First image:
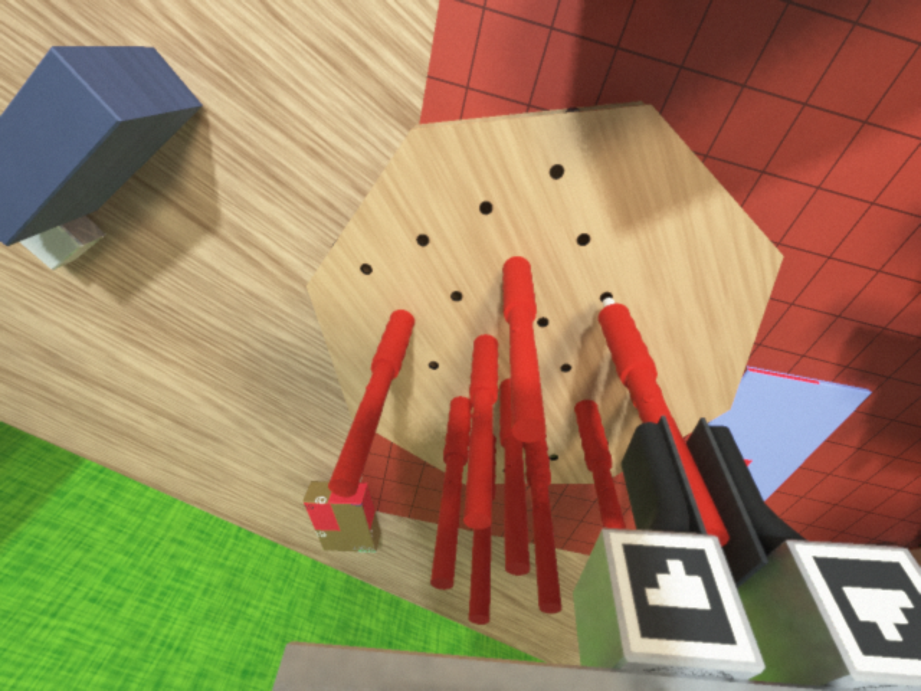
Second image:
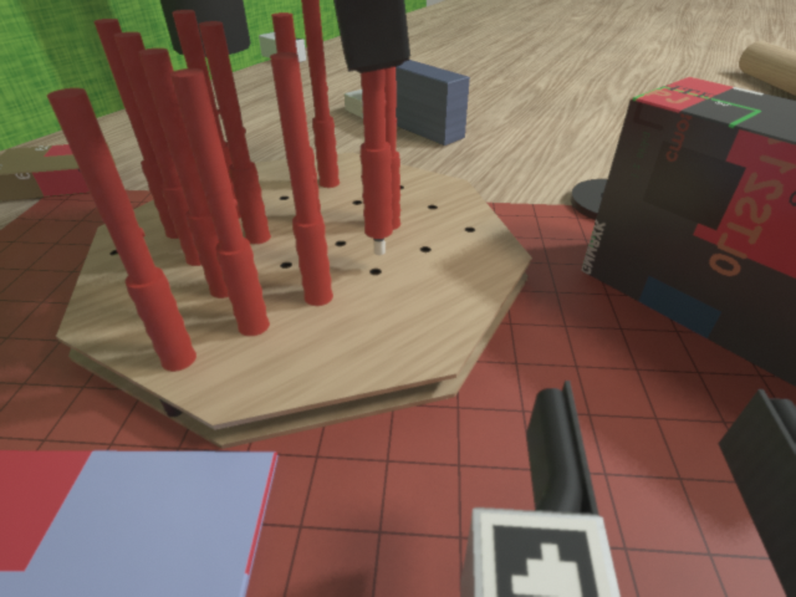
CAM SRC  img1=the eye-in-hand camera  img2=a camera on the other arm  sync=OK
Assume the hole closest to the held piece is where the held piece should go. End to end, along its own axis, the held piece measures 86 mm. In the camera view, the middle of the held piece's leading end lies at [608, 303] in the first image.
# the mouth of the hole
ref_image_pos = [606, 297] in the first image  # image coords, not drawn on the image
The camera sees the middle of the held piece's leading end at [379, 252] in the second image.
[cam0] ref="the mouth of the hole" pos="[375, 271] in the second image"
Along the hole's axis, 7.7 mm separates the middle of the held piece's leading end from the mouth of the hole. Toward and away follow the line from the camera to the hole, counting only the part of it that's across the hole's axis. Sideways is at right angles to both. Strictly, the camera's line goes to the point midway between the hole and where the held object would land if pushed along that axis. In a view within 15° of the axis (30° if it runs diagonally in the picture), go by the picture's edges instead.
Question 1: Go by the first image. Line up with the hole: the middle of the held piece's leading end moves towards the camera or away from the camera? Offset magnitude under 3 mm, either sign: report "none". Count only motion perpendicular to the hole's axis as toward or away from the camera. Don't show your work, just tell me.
none

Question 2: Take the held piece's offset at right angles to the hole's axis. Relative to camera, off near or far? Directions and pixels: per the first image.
Near
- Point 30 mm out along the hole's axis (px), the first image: [626, 344]
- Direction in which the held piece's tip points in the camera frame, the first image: [0.08, -0.57, 0.82]
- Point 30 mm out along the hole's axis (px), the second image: [372, 199]
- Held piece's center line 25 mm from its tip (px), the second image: [376, 189]
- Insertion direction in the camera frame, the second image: [0.00, 0.77, 0.64]
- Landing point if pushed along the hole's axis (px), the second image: [380, 269]
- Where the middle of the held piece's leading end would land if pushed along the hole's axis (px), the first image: [603, 292]

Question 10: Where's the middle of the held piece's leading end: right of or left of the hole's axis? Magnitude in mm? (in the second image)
1.7 mm right

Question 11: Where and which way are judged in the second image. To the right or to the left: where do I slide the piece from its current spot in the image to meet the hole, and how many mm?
To the left, 1.7 mm
